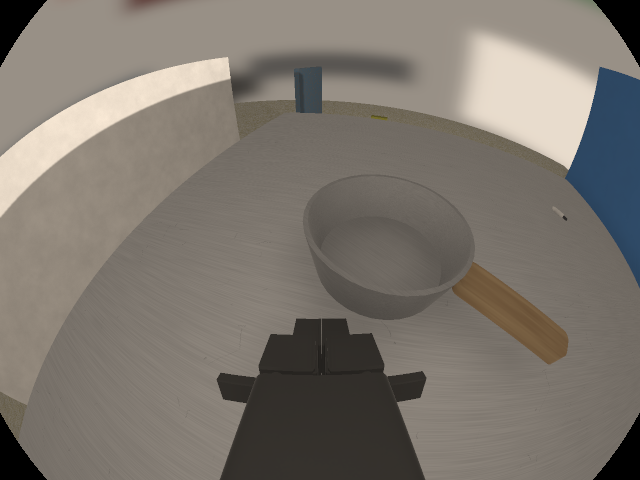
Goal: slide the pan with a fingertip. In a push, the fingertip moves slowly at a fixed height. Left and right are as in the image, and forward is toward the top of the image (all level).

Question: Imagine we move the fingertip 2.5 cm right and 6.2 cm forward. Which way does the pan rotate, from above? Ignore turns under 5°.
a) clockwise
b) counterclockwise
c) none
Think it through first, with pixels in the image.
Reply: The push goes from (321, 333) to (352, 256).
In the image, it goes mostly up.
The center of mass is at (393, 251). Projected to the push's height, it's at (392, 255).
The push's line passes left of the center of mass.
Pushing up, left of the center of mass, turns it clockwise.
Answer: a
